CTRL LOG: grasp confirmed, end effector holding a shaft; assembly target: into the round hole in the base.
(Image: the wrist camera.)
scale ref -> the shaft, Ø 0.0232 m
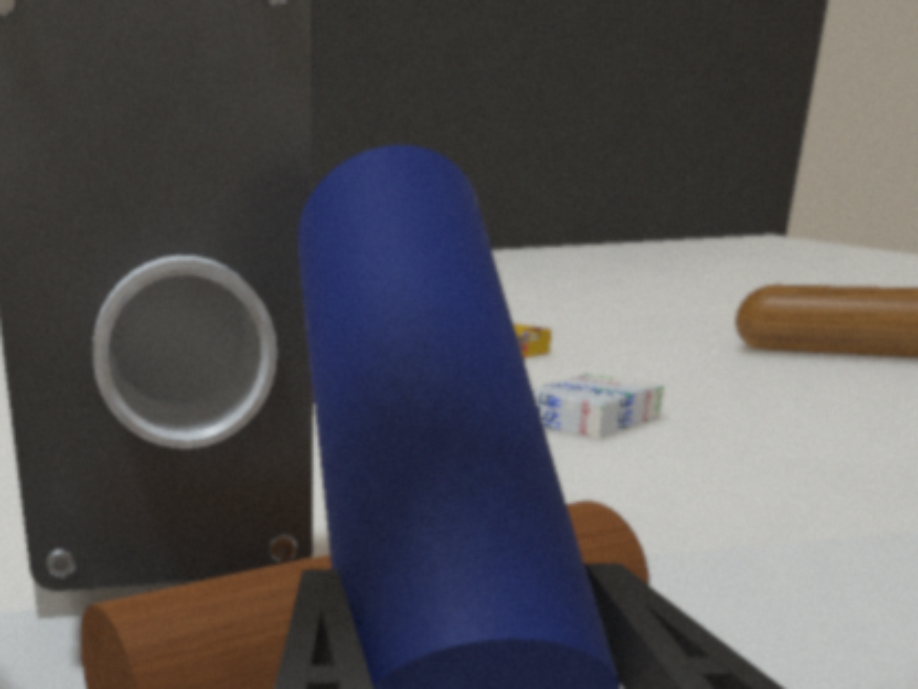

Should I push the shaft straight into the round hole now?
Not yet. Swing the shaft's rear end 4° right and 27° toward the top of the picture, pivoting on its tip. Move the shaft 24.9 mm left and 18.7 mm toward the bottom of the picture. Then push it straight in.
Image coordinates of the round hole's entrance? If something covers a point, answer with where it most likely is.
(185, 357)
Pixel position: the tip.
(387, 234)
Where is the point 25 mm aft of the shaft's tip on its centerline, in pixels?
(411, 356)
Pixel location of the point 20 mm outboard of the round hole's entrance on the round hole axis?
(195, 383)
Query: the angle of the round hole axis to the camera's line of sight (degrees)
10
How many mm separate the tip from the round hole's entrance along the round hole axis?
Hard to tell when looking along the axis: about 16 to 34 mm. A side view would settle it.
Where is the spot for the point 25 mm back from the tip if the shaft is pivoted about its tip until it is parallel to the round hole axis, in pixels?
(441, 251)
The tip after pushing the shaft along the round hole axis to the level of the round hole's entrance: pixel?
(354, 223)
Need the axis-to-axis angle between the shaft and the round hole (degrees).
28
